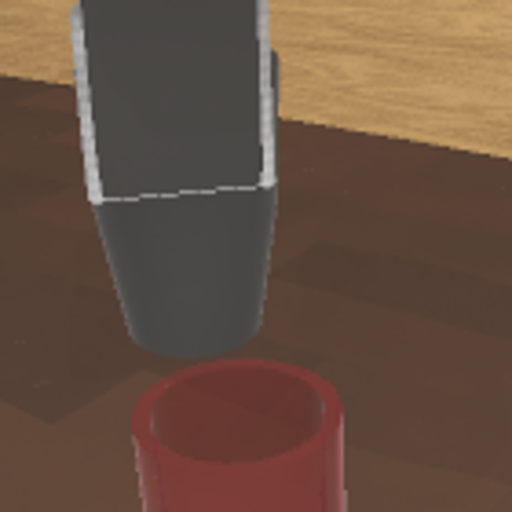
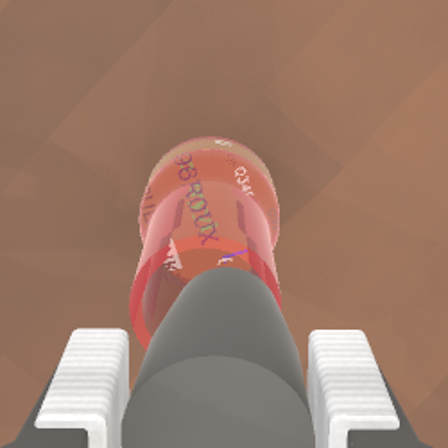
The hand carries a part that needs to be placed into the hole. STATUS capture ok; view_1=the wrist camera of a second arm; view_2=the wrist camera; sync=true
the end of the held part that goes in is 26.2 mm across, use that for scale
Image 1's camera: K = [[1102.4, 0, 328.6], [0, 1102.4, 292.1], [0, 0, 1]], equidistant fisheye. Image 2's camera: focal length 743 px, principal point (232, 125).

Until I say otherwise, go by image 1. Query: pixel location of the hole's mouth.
(236, 412)

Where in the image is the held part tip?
(194, 322)

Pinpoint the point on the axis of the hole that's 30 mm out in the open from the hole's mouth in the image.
(224, 232)

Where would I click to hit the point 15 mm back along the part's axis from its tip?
(187, 232)

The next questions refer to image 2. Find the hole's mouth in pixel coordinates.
(205, 307)

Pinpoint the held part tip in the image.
(226, 315)

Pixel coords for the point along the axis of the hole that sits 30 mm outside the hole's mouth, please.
(201, 384)

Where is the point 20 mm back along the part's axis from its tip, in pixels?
(222, 369)

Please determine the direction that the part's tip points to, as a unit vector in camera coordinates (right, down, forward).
[0.03, -0.20, 0.98]

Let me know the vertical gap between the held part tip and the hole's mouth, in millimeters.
13.9

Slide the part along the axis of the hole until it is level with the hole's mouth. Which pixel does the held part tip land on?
(226, 285)

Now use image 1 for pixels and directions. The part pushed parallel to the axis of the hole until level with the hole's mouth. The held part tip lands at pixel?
(202, 400)

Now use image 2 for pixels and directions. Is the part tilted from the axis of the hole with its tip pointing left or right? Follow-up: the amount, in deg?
2° right

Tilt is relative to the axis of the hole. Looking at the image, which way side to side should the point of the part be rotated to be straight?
Left

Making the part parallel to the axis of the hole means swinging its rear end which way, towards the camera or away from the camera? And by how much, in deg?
0°

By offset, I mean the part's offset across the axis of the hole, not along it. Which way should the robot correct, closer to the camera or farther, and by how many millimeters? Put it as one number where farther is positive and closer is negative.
+5.0 mm
